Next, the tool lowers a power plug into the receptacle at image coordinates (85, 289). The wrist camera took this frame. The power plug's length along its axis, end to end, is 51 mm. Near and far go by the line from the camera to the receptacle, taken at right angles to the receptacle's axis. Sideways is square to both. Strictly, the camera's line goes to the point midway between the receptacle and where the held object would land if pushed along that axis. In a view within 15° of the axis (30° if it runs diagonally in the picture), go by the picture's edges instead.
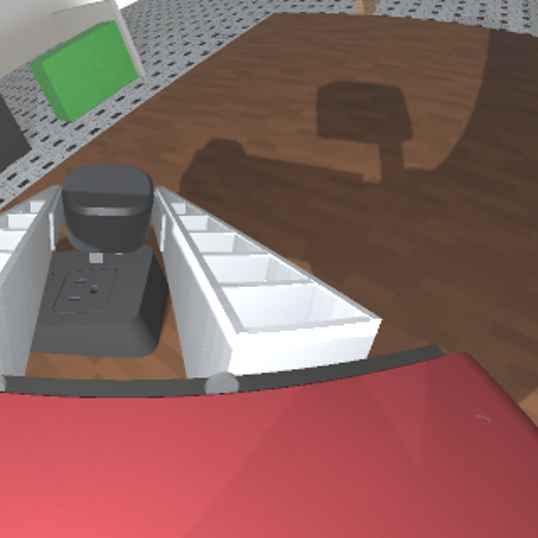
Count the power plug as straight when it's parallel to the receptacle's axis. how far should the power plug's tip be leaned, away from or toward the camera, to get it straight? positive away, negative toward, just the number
-25°
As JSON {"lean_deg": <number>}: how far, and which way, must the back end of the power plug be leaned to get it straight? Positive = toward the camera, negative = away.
{"lean_deg": -25}
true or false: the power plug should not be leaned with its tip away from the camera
true
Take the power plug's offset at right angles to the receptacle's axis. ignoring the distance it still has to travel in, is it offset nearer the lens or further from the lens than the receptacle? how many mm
nearer the lens, 11.8 mm
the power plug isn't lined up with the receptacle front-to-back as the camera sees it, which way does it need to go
back, away from the camera
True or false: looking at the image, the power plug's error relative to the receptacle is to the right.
True
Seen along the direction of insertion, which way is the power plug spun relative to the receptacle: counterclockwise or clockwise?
It's spun counterclockwise.
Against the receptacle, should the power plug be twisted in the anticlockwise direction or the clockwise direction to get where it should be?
clockwise
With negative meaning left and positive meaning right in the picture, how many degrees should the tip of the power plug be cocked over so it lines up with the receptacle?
13°
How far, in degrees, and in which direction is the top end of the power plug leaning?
13° to the right
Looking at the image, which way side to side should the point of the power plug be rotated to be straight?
Right
